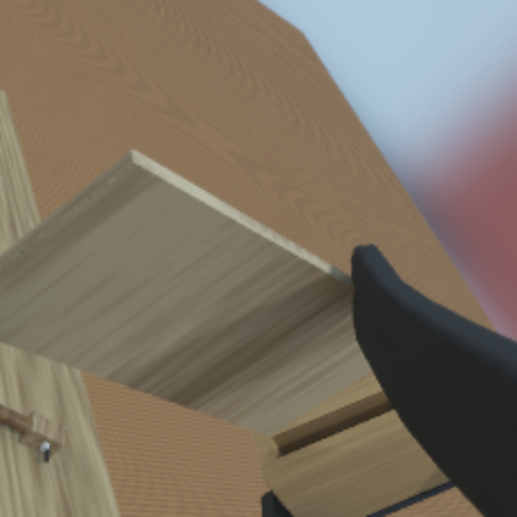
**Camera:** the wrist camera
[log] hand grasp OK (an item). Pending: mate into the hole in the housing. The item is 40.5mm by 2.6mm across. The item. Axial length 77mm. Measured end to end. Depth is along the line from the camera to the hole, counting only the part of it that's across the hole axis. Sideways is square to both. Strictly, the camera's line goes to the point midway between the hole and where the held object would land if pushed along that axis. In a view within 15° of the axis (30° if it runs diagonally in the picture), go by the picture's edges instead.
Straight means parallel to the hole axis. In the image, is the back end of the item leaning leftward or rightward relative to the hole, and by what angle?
Leftward, 21.6°
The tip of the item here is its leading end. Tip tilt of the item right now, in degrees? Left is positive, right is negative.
-21.6°
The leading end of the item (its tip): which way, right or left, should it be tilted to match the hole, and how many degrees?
Left, 21.6°
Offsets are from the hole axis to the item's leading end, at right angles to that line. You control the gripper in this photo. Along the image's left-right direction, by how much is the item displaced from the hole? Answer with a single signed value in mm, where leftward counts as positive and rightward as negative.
+2.0 mm
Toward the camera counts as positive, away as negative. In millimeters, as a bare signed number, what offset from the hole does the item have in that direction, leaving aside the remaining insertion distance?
-1.8
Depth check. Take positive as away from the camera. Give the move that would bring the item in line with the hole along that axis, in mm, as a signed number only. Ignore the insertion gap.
-1.8
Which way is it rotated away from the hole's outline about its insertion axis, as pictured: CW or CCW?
CW
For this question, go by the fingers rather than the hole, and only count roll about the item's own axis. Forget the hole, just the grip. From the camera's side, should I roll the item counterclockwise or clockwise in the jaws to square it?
clockwise
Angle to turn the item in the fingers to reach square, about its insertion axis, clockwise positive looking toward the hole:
+6.6°
